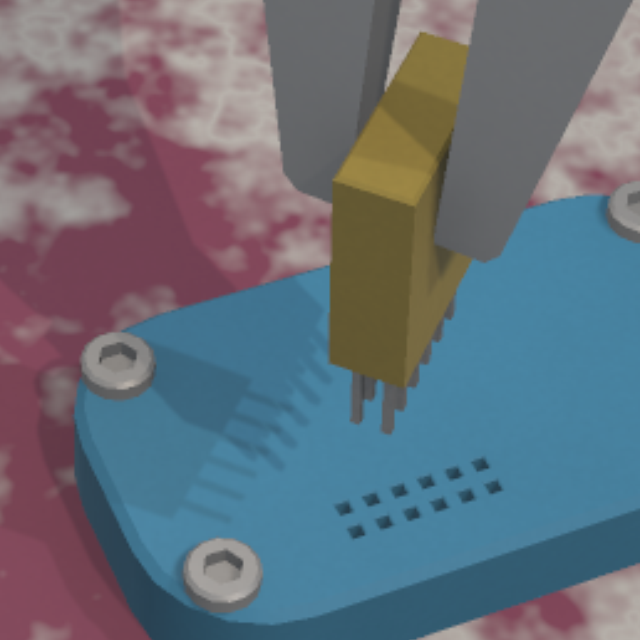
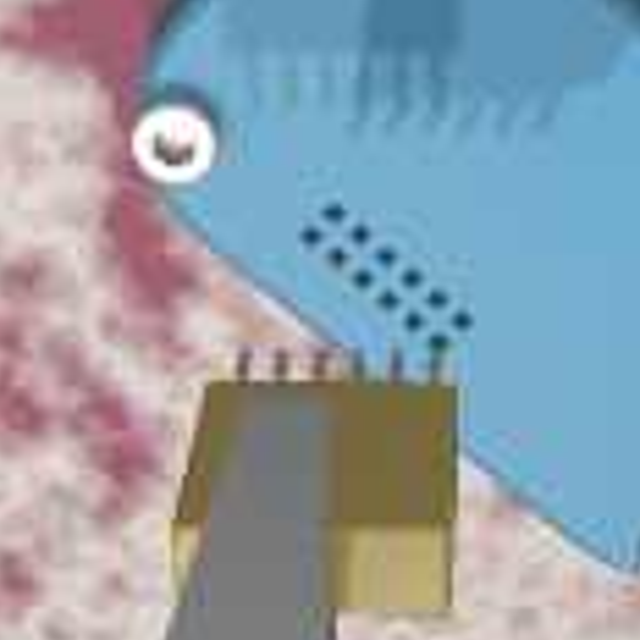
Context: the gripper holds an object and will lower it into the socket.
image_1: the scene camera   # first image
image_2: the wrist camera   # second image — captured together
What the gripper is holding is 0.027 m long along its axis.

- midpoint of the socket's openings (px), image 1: (419, 496)
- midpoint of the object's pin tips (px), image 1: (403, 366)
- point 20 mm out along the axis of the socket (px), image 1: (442, 343)
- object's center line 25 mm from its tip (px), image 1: (416, 138)
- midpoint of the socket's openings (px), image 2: (387, 279)
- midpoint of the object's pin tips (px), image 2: (341, 371)
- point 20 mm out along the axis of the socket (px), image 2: (376, 411)
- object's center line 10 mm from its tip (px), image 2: (331, 438)
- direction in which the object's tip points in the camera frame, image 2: [0.02, -0.50, 0.86]
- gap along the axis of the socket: 18.6 mm
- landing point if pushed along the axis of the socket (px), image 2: (353, 252)
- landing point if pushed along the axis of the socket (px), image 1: (384, 508)

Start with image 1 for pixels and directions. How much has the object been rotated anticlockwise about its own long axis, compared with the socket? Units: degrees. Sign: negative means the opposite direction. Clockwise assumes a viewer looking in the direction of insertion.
43.1

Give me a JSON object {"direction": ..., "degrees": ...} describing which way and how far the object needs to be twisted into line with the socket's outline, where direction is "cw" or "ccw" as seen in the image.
{"direction": "cw", "degrees": 43.1}

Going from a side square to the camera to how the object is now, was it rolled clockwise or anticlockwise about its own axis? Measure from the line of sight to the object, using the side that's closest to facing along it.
clockwise

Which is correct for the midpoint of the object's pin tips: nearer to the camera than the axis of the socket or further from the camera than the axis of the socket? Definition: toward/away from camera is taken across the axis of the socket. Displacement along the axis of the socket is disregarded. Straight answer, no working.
nearer

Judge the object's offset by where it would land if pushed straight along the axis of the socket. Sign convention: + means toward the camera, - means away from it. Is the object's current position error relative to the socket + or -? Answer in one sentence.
The error is +.

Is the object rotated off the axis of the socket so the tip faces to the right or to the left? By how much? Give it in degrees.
right, 2.8 degrees
